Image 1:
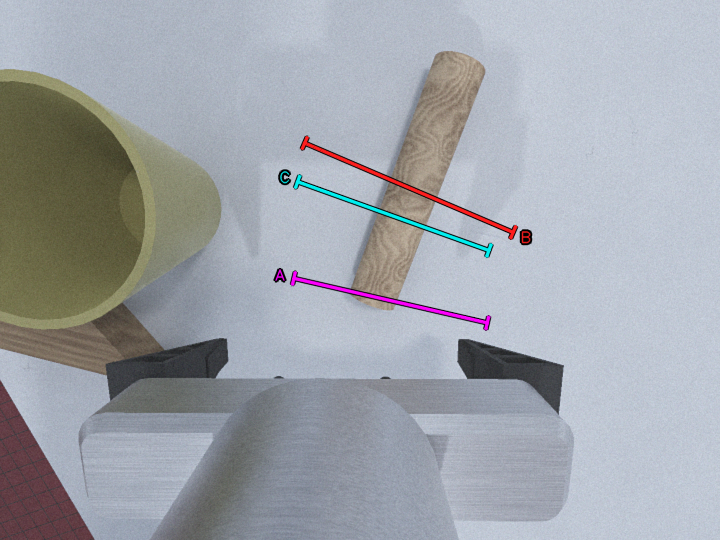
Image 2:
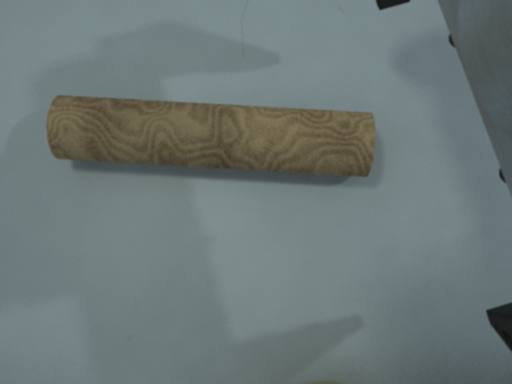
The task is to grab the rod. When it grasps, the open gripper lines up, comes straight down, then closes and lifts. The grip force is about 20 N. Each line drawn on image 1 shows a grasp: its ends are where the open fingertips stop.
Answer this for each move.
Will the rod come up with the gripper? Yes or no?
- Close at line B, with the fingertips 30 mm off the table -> No
